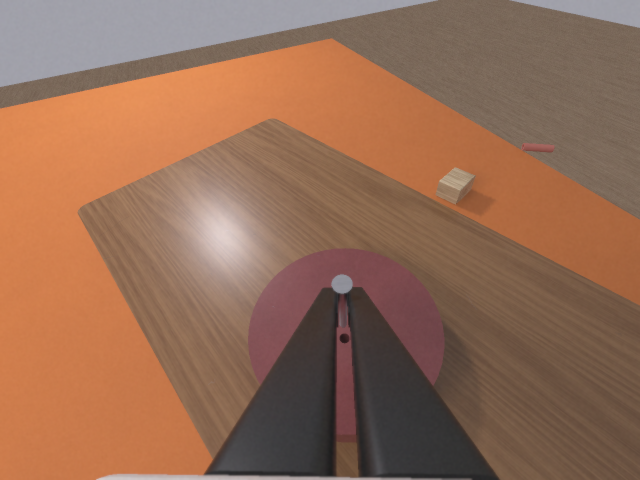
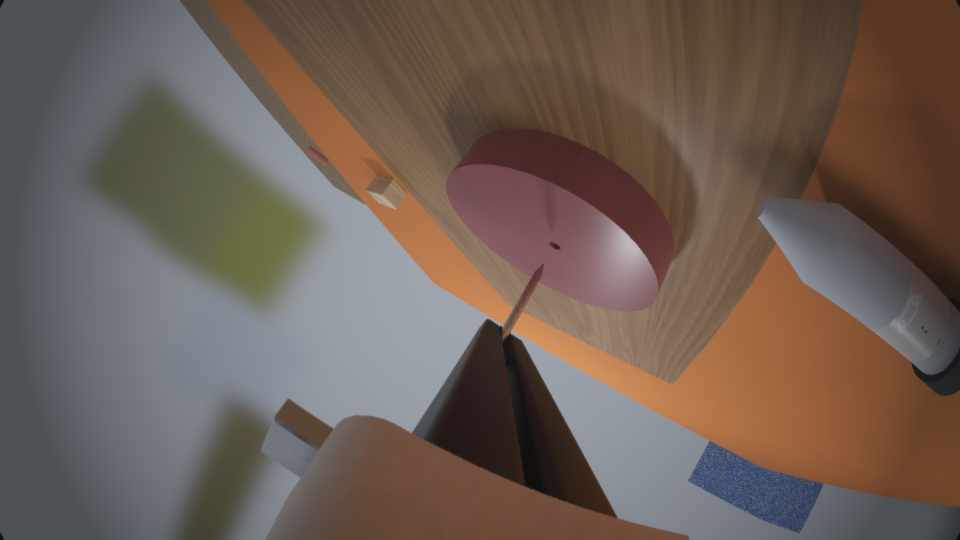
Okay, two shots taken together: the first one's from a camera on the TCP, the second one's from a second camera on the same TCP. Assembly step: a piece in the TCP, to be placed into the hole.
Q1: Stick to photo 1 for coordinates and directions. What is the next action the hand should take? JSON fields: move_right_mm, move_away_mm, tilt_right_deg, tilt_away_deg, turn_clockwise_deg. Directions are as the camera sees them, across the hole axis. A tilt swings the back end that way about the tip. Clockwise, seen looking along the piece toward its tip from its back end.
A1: {"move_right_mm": 0.4, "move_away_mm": -2.0, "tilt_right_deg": 0, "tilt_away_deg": 6, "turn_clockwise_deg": 0}
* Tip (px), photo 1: (343, 327)
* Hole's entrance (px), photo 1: (344, 338)
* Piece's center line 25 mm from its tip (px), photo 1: (342, 309)
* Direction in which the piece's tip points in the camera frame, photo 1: [0.06, 0.60, 0.80]
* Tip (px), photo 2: (543, 263)
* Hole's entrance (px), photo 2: (554, 245)
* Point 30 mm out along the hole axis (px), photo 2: (521, 302)
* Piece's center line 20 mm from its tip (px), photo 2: (522, 301)
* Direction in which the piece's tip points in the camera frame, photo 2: [0.51, -0.81, 0.30]
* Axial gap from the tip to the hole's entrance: 9.3 mm
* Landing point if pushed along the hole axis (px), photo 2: (553, 247)
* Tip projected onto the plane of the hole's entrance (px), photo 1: (343, 335)
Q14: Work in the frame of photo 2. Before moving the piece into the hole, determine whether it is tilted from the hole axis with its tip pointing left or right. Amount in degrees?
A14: 1° left
